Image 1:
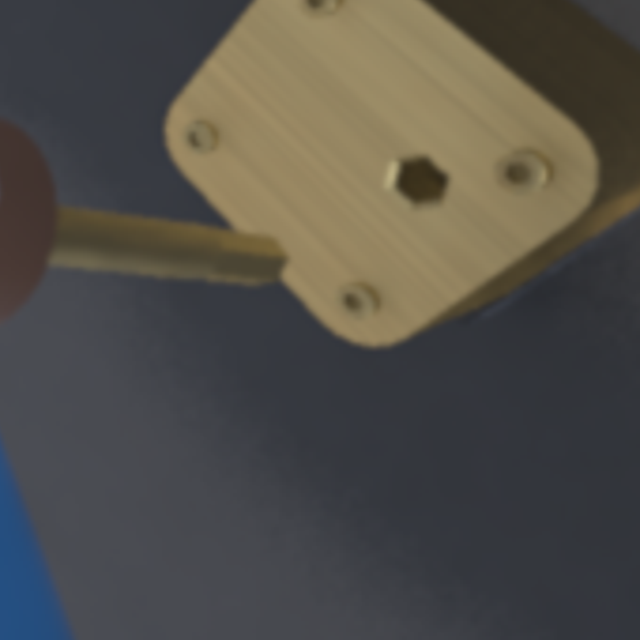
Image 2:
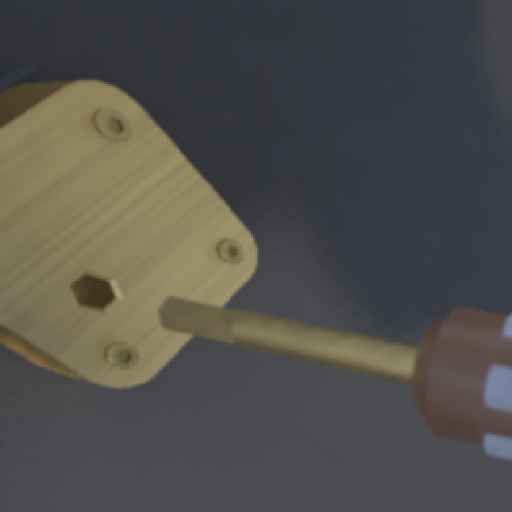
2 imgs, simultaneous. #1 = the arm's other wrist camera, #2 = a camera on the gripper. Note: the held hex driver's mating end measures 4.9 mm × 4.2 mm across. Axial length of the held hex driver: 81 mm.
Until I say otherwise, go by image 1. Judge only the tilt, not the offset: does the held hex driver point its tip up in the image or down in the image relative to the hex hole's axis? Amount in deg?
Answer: down, 16°
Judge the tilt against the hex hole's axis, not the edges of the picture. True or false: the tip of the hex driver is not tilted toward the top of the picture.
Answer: True
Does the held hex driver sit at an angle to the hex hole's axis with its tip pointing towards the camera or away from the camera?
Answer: away
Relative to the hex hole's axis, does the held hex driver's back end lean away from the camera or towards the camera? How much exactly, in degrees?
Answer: towards, 13°
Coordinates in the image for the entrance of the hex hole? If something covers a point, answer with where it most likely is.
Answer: (416, 182)
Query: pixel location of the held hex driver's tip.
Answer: (264, 260)
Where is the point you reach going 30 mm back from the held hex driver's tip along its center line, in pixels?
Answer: (35, 232)
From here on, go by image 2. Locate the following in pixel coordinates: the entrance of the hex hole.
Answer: (97, 292)
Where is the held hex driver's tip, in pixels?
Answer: (171, 314)
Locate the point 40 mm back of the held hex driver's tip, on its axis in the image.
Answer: (471, 377)
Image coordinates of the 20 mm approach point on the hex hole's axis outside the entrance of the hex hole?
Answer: (179, 309)
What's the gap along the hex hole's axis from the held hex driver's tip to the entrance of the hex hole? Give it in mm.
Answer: 21.9 mm
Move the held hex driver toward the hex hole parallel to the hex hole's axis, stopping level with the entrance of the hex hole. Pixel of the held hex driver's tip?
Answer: (80, 294)
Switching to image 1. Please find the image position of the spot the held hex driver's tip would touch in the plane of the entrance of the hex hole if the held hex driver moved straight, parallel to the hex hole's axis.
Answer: (421, 202)
